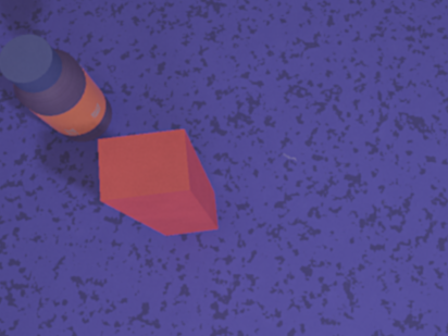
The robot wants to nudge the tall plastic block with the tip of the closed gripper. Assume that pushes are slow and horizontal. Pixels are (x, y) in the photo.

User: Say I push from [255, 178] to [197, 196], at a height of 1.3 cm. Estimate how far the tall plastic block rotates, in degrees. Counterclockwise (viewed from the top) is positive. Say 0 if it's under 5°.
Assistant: 26
